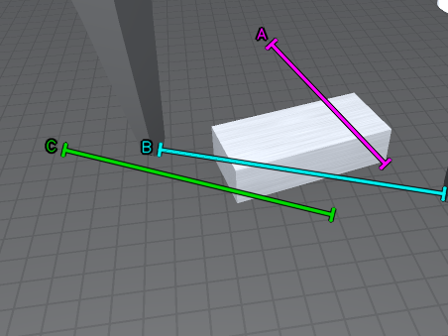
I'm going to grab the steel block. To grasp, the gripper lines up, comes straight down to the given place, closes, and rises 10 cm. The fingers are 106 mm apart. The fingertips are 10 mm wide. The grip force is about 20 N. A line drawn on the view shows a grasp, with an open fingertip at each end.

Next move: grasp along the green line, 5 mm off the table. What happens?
A finger catches its edge, and pushes it aside.
